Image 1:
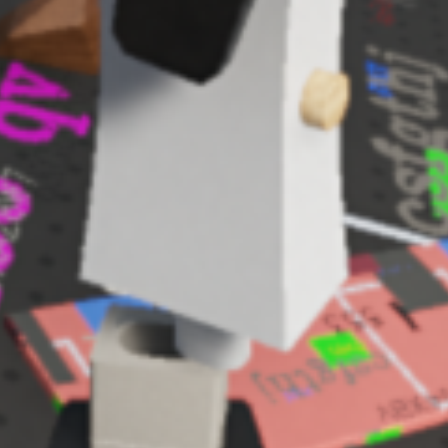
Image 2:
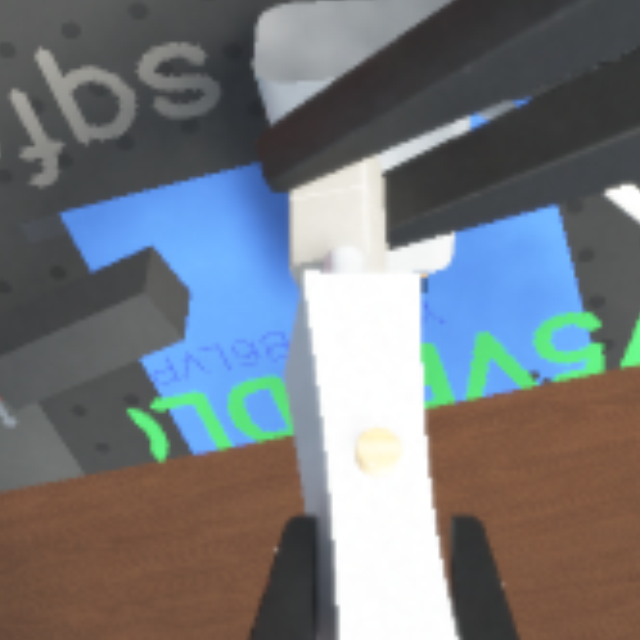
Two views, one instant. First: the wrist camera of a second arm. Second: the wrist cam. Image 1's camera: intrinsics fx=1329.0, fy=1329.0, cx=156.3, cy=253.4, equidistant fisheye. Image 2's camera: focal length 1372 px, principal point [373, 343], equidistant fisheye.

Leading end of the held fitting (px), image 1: [212, 350]
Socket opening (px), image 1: [162, 338]
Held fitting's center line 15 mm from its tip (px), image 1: [215, 224]
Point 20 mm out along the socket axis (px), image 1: [170, 162]
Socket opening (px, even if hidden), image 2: [340, 289]
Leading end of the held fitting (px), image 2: [341, 265]
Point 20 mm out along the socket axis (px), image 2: [345, 430]
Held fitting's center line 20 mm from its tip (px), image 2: [356, 409]
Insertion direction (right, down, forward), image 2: [-0.04, -0.83, 0.56]
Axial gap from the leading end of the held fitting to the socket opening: 0 mm
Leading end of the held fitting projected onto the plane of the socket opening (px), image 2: [341, 263]
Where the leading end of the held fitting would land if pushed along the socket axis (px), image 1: [212, 353]
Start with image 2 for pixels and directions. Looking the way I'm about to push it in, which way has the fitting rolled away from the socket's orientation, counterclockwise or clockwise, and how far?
Clockwise, 21°.
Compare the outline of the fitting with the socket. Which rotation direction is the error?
Clockwise
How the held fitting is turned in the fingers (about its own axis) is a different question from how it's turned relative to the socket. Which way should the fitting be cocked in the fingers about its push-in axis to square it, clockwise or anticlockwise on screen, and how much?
anticlockwise, 10°
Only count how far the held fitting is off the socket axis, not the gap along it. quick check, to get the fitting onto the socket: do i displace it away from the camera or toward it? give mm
away from the camera, 5 mm
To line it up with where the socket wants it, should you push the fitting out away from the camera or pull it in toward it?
Push out
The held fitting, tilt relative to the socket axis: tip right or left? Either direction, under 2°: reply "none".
Left
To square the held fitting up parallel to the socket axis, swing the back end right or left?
Left
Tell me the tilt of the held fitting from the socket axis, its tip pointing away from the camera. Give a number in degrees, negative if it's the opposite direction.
-1
